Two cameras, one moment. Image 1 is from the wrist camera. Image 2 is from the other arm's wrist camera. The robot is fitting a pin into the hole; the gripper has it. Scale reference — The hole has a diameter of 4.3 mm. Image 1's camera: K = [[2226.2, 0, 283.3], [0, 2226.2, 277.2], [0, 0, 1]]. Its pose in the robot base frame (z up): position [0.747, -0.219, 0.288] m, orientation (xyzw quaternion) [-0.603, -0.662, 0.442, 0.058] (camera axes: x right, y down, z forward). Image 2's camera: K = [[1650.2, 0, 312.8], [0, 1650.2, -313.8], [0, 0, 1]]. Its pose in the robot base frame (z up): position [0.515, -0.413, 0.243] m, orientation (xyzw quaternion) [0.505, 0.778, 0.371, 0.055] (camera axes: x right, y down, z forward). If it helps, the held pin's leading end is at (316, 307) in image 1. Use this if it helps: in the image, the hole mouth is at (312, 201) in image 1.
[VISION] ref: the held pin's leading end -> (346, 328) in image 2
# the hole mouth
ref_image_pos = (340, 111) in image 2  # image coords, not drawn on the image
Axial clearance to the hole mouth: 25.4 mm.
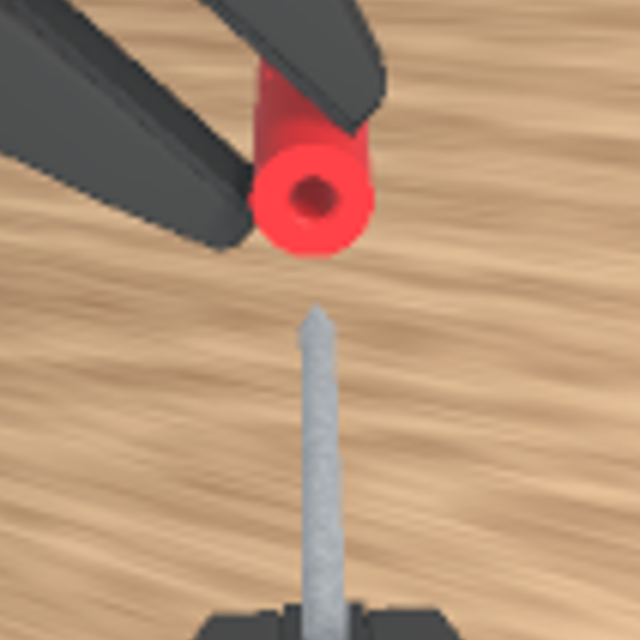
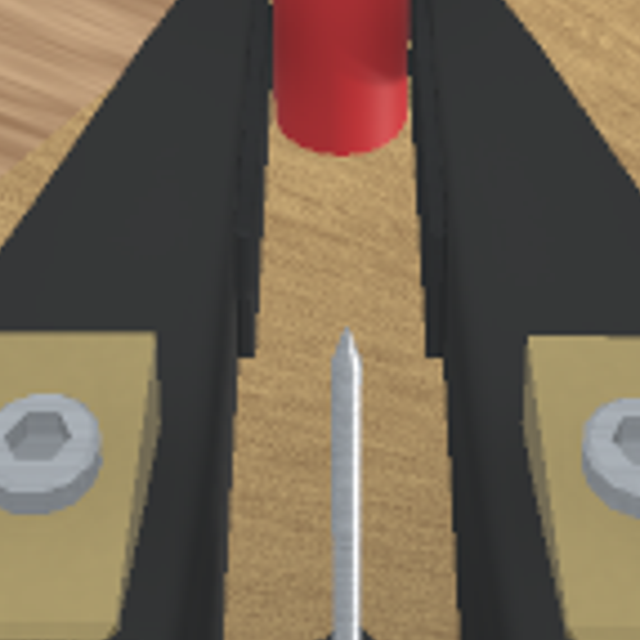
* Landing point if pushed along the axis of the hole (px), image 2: (346, 114)
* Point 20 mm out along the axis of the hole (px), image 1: (314, 288)
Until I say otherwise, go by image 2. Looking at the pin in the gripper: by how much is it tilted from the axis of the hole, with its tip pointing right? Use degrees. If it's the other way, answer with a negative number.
0
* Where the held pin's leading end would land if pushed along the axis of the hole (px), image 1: (313, 195)
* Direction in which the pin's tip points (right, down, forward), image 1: [0.00, -0.41, 0.91]
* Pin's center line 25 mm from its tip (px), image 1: (320, 447)
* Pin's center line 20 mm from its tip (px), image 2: (346, 477)
